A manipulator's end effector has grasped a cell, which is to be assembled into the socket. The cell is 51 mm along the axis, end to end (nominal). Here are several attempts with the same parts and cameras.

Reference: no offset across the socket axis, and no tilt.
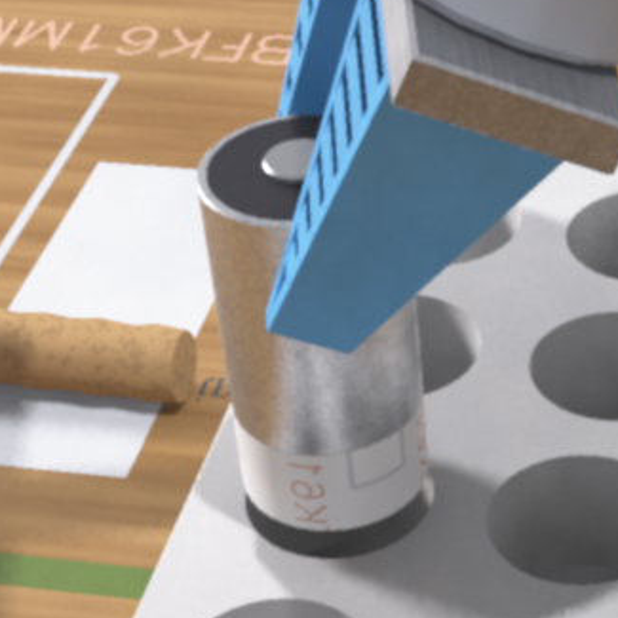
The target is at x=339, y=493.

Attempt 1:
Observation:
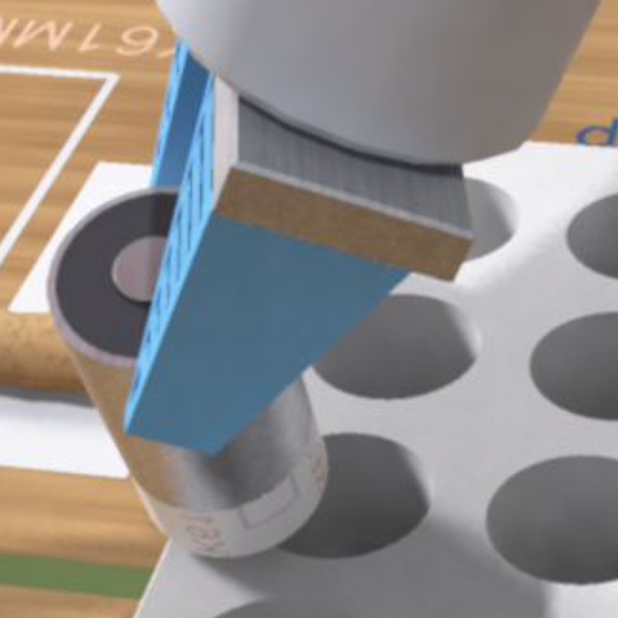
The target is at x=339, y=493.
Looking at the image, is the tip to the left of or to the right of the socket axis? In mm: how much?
Left, 14.0 mm

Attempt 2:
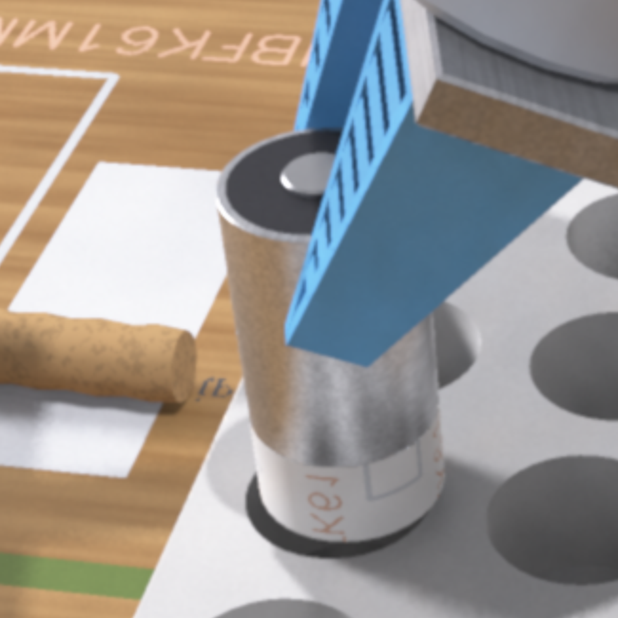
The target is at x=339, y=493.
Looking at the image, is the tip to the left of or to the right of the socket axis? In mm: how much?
Right, 2.1 mm

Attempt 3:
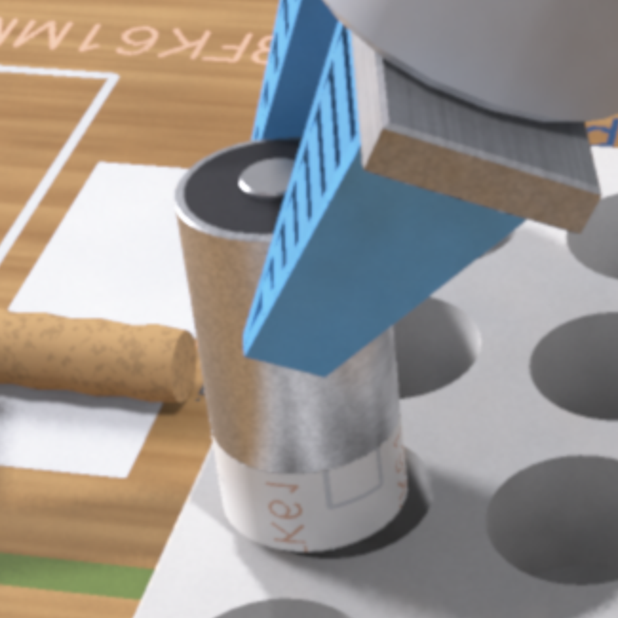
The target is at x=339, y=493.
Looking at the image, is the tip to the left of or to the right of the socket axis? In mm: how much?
Left, 3.3 mm

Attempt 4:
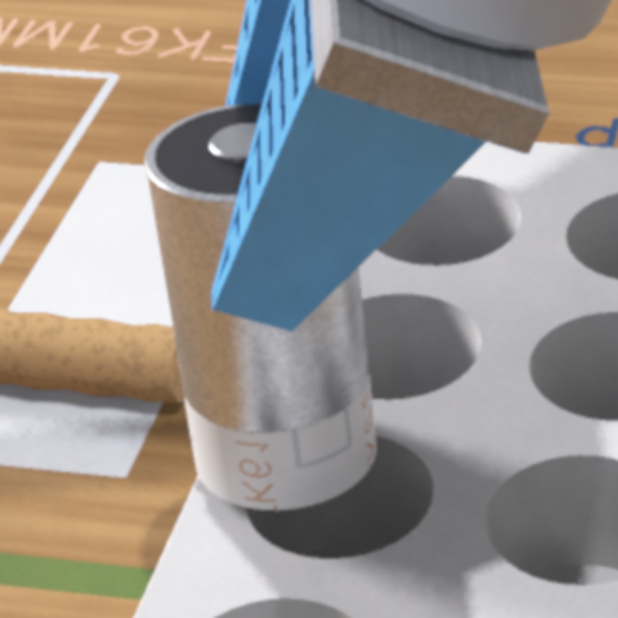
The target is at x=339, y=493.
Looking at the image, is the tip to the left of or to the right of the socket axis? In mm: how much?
Left, 6.7 mm

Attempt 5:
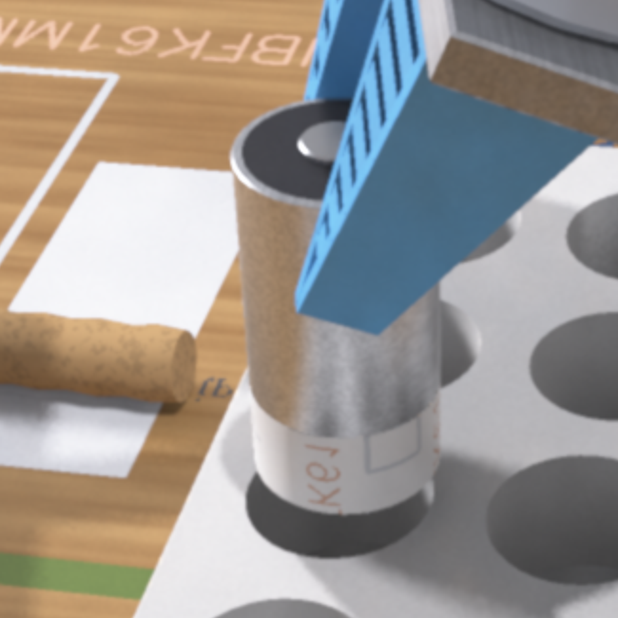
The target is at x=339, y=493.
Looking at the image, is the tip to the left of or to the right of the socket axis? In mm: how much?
Right, 1.9 mm

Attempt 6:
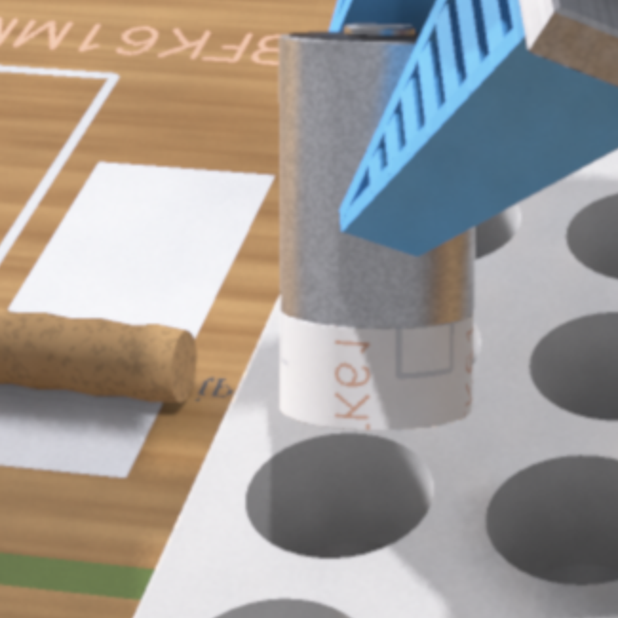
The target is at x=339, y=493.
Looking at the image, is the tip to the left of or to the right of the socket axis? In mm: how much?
Right, 6.4 mm

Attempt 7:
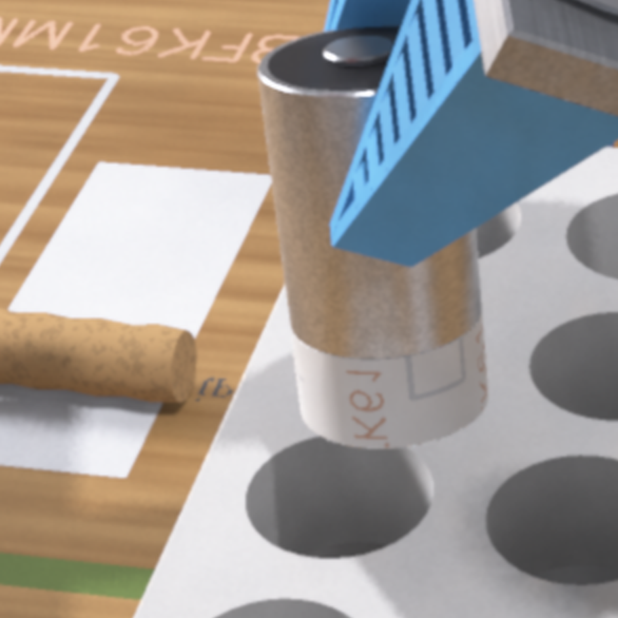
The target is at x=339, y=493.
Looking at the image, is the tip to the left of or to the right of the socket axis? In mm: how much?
Right, 9.1 mm
